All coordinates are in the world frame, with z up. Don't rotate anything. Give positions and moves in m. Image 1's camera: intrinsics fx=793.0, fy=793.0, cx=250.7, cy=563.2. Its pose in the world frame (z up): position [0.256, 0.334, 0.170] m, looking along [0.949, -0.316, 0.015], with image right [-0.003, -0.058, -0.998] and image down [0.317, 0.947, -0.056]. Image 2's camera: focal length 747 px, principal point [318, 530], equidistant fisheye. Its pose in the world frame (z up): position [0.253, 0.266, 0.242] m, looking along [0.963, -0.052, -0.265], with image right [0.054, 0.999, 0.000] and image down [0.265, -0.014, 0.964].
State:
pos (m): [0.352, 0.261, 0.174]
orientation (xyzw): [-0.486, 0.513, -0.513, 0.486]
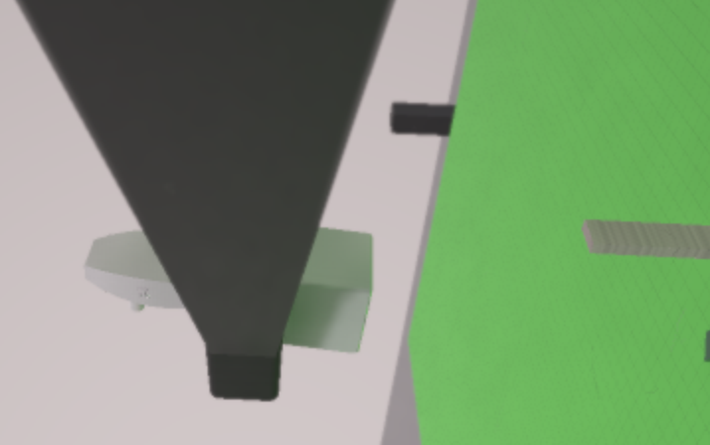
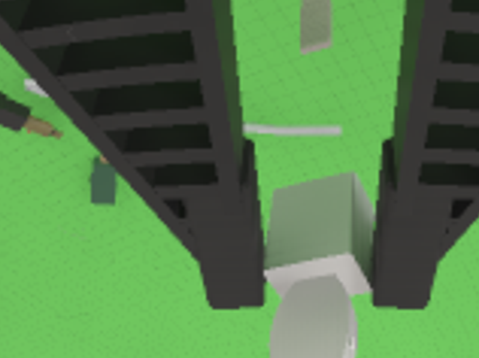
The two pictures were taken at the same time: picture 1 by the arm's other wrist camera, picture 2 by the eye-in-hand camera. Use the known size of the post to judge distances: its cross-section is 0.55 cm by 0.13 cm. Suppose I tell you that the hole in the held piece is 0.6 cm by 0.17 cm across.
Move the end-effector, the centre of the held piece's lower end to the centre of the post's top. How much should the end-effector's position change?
[-0.012, -0.001, -0.026]

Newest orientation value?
[-0.486, 0.513, -0.513, 0.486]
